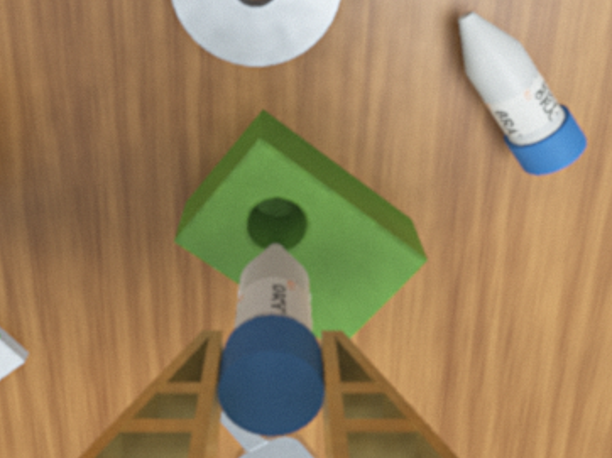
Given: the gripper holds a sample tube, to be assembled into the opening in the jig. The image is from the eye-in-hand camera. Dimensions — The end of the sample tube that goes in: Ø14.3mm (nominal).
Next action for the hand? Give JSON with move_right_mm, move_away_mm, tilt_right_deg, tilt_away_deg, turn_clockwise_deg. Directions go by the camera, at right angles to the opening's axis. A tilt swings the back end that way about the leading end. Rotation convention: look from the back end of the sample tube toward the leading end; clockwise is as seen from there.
{"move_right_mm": 0.2, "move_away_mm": 0.0, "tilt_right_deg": 0, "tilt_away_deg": 0, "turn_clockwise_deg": 0}

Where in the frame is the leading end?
(275, 250)

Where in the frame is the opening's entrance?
(276, 227)

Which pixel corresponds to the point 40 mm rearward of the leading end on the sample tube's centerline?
(271, 380)

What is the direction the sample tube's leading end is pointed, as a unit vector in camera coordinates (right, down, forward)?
[0.00, -0.32, 0.95]

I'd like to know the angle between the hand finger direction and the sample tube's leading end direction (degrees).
0°

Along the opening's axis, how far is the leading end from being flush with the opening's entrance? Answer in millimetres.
10.7 mm

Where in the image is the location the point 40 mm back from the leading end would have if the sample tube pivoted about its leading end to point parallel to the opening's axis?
(272, 380)

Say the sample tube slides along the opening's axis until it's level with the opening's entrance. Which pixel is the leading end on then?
(276, 227)

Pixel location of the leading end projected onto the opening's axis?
(276, 251)
